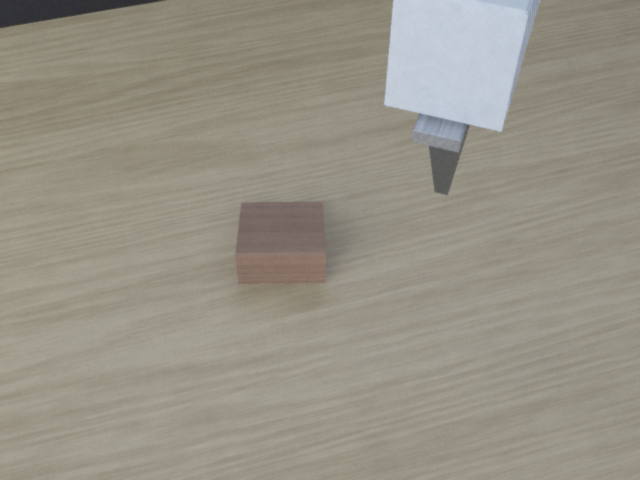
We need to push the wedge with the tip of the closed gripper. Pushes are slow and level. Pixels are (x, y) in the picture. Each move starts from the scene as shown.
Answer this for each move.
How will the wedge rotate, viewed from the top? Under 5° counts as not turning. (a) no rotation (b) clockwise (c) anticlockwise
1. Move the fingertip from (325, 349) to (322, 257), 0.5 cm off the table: c
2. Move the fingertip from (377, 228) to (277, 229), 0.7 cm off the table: c
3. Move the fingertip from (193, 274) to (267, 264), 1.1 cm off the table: c
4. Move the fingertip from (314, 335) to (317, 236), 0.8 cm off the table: c
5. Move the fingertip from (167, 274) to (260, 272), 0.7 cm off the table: c
